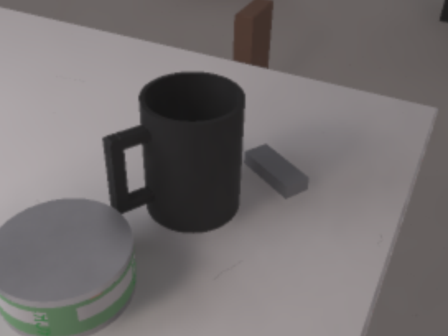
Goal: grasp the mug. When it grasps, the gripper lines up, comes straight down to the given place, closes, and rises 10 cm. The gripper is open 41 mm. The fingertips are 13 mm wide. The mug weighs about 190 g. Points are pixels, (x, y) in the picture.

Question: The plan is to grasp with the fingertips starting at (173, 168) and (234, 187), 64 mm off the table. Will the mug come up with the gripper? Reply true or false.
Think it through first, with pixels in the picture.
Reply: Way in: clear.
Between the pads: nothing. They close 5 mm to the side of it.
Answer: false
